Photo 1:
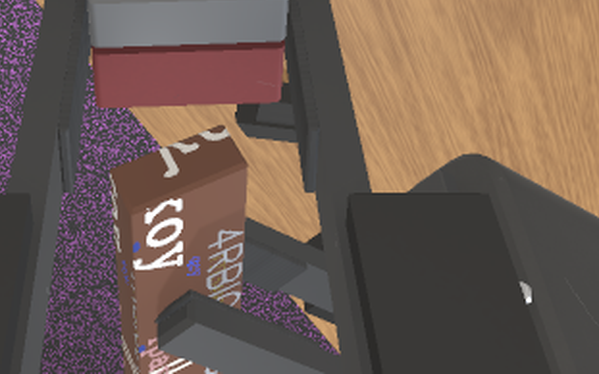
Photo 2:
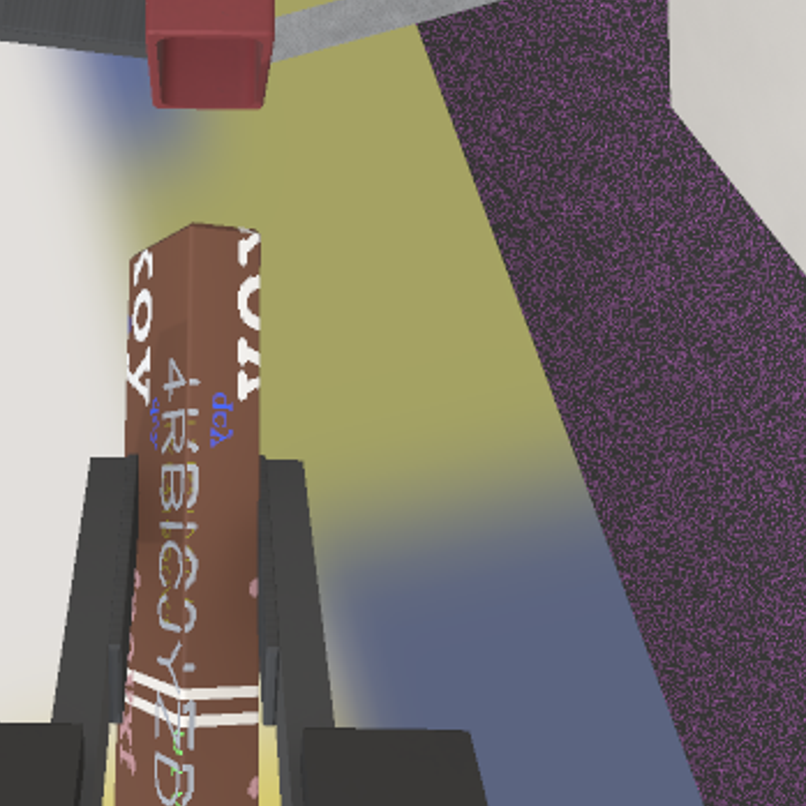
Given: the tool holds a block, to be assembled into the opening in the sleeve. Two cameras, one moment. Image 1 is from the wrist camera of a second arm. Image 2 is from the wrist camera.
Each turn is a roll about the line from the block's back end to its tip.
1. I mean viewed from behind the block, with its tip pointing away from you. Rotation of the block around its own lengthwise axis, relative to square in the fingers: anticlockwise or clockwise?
Clockwise

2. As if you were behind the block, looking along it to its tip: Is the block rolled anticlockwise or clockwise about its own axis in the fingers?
Clockwise

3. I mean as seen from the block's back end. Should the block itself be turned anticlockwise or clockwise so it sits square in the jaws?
Anticlockwise

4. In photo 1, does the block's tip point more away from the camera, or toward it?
Toward
